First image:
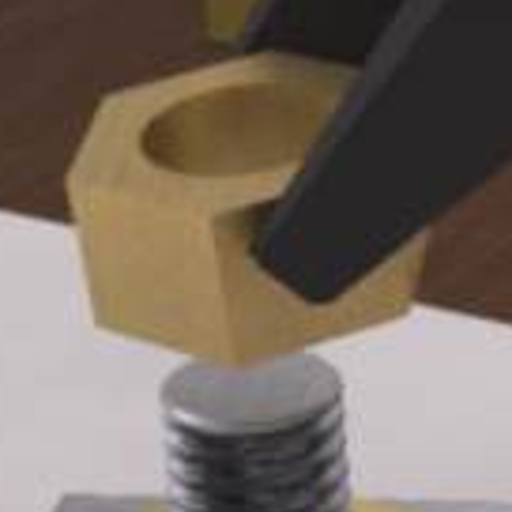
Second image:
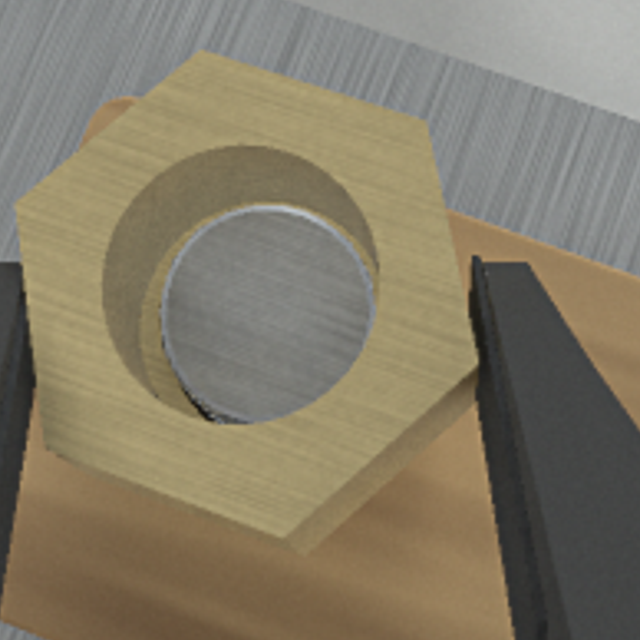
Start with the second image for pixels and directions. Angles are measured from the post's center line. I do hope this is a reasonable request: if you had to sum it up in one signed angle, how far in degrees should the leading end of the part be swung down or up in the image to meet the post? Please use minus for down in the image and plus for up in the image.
+4.6°

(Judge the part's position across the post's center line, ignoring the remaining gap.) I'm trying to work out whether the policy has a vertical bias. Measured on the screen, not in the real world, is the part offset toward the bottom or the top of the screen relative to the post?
Bottom

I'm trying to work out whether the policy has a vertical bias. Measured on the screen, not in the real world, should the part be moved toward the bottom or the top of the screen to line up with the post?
Top

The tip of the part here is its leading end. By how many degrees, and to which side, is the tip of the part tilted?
4.3° to the right

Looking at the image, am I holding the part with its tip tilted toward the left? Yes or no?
No

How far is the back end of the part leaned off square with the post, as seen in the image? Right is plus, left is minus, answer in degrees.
-4.3°
